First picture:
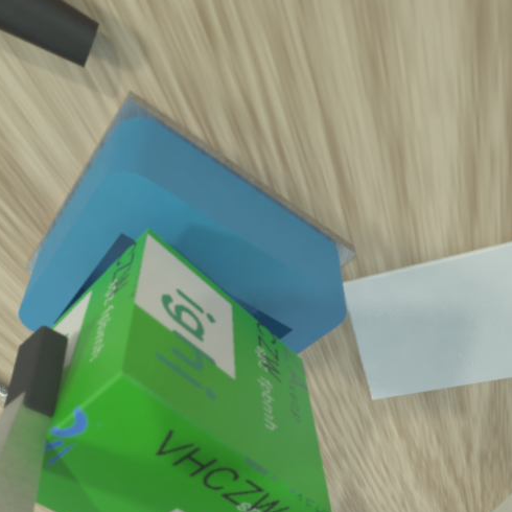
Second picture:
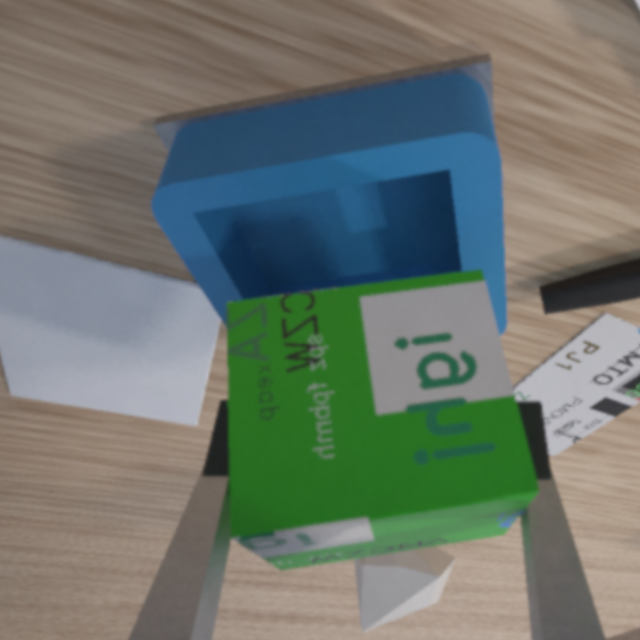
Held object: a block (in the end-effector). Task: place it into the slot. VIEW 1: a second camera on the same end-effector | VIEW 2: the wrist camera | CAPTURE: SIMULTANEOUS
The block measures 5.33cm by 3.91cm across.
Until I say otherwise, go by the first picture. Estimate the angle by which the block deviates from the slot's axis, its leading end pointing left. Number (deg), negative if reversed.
1
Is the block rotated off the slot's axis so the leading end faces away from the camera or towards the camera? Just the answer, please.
Away
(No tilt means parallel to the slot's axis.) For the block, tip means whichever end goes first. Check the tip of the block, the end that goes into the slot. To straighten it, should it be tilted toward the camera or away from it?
Toward the camera
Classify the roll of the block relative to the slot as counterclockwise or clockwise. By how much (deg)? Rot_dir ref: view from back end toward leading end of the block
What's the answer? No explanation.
8 deg clockwise
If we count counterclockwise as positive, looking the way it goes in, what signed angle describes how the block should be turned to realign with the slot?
8°
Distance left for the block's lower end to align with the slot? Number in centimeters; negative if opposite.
0.2
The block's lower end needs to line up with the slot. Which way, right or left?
Left
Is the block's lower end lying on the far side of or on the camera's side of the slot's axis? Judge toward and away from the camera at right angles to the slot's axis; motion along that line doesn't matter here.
Camera's side
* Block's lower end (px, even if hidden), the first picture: [177, 343]
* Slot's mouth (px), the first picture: [171, 326]
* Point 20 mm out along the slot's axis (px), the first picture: [164, 382]
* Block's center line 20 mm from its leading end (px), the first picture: [173, 396]
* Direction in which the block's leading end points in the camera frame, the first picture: [0.03, -0.66, 0.75]
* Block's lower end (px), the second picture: [362, 331]
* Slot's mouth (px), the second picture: [343, 264]
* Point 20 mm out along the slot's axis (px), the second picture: [340, 327]
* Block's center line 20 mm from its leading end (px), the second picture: [373, 408]
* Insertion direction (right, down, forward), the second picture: [-0.03, -0.81, 0.58]
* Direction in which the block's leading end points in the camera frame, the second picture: [-0.15, -0.89, 0.42]
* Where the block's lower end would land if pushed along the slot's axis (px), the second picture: [363, 290]
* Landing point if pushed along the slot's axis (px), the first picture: [181, 304]
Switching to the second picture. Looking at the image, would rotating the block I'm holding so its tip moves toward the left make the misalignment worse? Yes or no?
Yes
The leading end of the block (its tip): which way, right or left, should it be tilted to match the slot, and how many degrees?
Right, 8°
